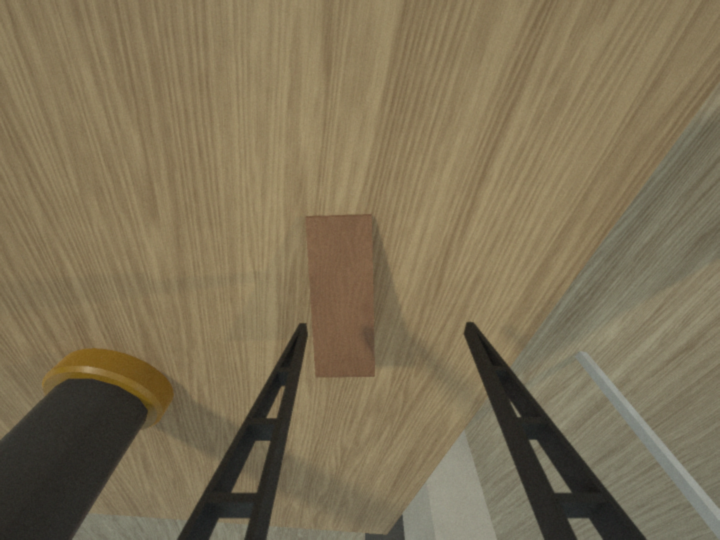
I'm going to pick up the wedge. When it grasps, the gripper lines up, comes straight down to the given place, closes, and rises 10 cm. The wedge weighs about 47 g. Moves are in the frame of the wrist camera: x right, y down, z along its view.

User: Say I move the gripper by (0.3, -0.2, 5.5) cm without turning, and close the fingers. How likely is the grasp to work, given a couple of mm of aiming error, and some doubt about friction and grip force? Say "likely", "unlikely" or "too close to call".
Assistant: unlikely

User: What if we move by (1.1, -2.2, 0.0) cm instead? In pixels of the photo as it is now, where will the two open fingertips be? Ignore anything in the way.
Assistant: (330, 281) and (487, 279)

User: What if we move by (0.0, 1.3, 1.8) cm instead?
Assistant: (313, 346) and (451, 345)

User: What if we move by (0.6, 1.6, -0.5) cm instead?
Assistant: (318, 366) and (481, 366)

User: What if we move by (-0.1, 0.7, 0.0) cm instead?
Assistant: (305, 343) and (463, 342)

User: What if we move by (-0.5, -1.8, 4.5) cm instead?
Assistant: (313, 285) and (430, 284)

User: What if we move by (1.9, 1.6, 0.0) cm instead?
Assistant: (348, 364) and (505, 363)

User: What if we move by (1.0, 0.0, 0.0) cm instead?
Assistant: (328, 328) and (486, 327)
